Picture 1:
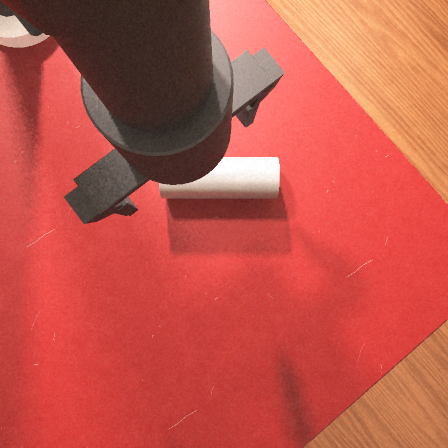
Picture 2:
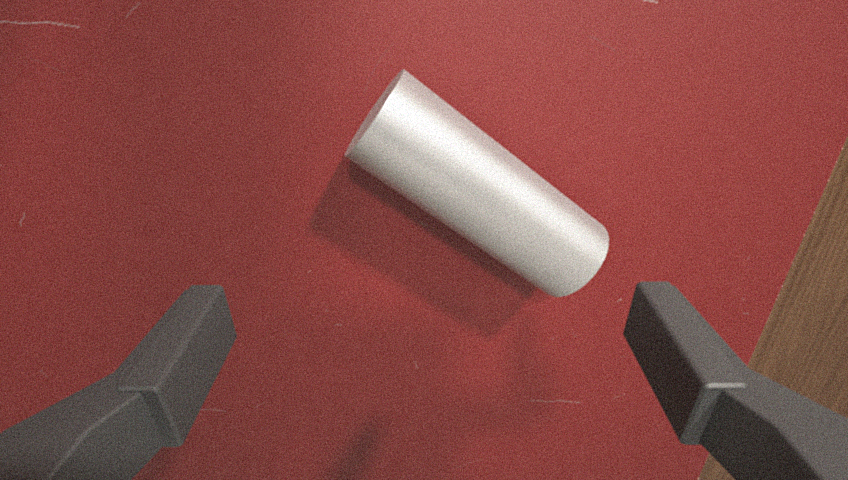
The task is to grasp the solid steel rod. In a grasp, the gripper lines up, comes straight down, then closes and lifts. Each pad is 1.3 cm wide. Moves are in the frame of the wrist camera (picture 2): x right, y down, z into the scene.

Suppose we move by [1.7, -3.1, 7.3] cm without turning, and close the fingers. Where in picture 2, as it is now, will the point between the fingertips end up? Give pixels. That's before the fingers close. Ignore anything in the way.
[470, 200]

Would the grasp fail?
Yes.
